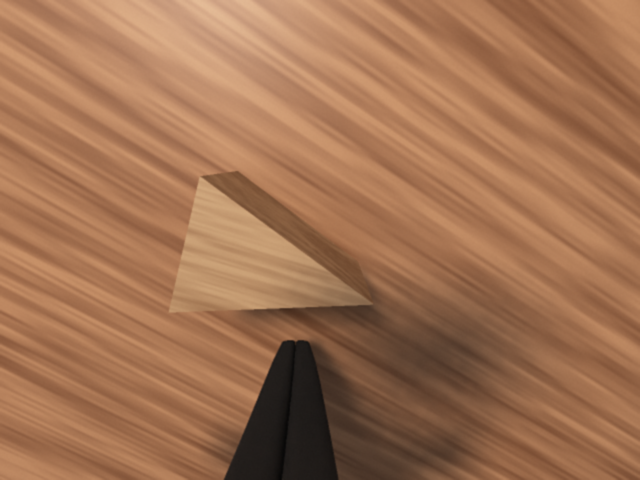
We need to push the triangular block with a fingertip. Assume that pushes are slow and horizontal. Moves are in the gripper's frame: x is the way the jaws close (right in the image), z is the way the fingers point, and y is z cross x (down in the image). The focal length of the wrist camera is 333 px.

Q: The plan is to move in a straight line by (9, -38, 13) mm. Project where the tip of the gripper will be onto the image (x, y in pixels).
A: (318, 250)

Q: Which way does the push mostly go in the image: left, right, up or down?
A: up

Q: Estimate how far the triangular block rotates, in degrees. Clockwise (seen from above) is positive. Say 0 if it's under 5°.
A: -21

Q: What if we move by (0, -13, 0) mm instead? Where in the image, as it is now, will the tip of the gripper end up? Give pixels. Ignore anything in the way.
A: (294, 322)
